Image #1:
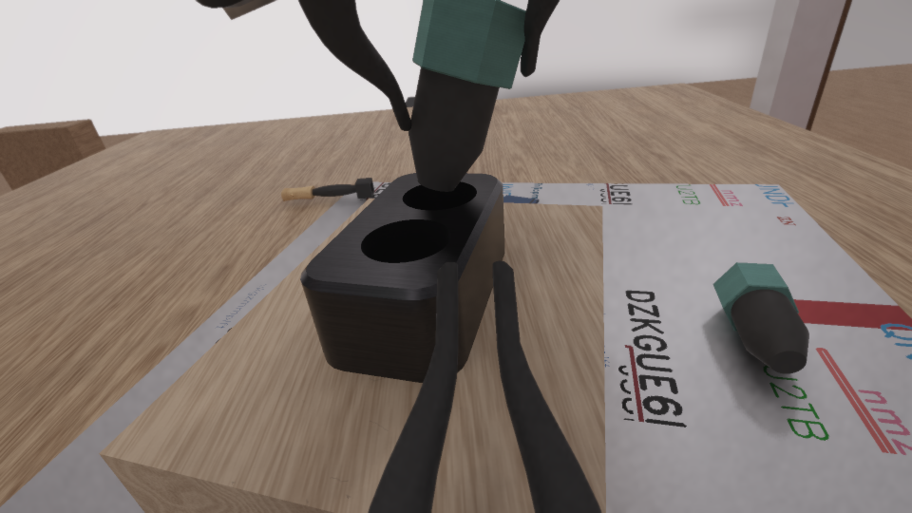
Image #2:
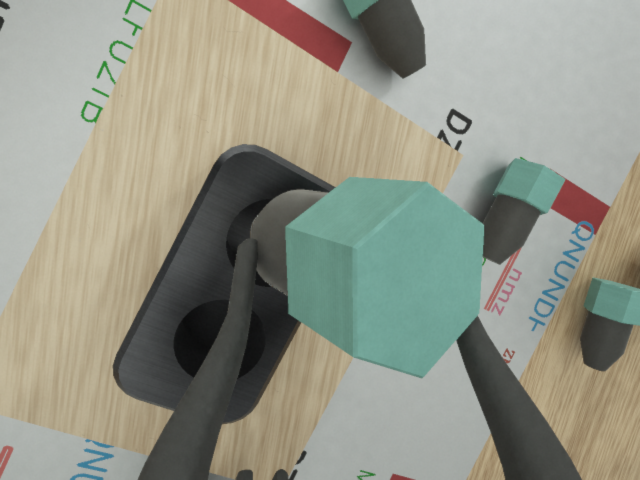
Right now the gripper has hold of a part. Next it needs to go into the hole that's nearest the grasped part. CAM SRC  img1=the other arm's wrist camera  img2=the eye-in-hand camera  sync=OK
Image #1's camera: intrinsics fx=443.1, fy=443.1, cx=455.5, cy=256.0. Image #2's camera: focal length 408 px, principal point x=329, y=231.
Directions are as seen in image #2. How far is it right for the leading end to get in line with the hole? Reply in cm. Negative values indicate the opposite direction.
0.0

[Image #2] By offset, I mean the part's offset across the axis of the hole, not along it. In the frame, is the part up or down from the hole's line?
It's up from the line in the frame.

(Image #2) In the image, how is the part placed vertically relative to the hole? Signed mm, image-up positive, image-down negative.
+4 mm

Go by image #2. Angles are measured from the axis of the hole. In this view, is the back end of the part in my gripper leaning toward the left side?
No

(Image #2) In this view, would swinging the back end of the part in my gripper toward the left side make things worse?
No
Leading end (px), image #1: x=436, y=184
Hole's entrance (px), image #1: x=439, y=194
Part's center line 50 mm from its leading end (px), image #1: x=470, y=32
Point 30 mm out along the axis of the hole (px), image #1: x=429, y=106
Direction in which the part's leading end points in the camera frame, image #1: [-0.23, 0.88, 0.42]
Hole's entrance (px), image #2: x=272, y=243
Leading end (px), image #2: x=272, y=232
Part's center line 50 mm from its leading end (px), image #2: x=390, y=272
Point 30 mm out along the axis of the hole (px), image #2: x=287, y=272
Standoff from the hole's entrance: 0.2 cm
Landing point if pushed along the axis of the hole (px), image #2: x=271, y=230
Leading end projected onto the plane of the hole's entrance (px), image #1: x=436, y=190

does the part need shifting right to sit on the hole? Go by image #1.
yes
